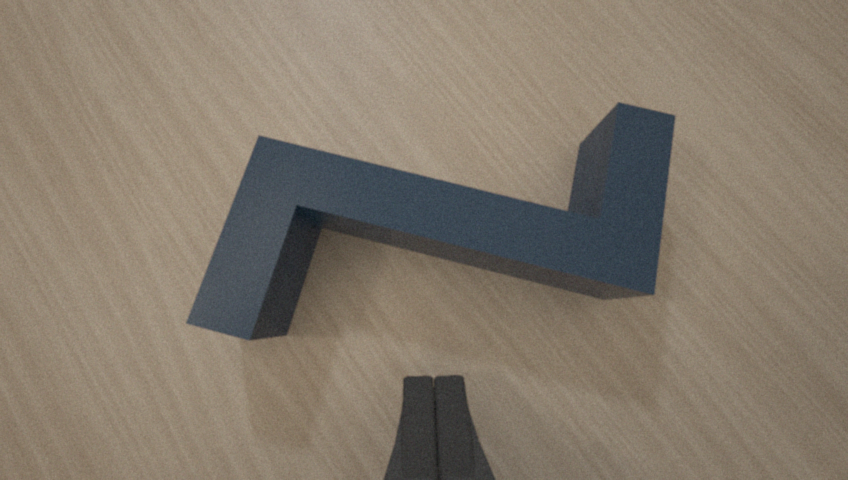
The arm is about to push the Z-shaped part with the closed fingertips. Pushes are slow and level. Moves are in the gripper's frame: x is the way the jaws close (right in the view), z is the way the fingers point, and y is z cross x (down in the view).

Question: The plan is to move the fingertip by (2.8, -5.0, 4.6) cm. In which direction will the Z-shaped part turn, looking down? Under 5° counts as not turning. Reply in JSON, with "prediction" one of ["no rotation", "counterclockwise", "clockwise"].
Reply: {"prediction": "counterclockwise"}
